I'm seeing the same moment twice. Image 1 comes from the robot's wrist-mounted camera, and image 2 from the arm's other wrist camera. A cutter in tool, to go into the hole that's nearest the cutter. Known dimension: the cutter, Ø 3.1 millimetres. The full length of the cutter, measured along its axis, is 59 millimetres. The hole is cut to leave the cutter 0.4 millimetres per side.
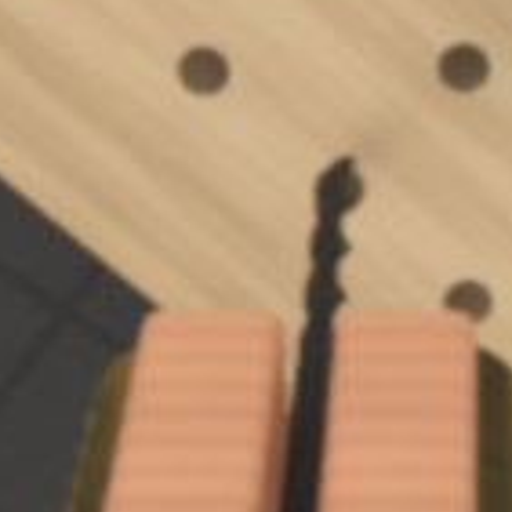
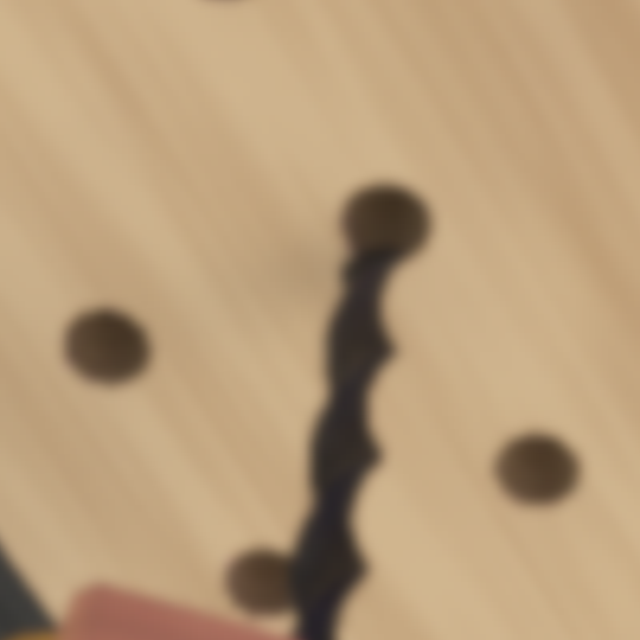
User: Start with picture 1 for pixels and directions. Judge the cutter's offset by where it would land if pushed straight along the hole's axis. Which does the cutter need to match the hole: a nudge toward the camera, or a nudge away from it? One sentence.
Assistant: It needs a nudge away from the camera.

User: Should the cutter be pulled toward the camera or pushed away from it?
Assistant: pushed
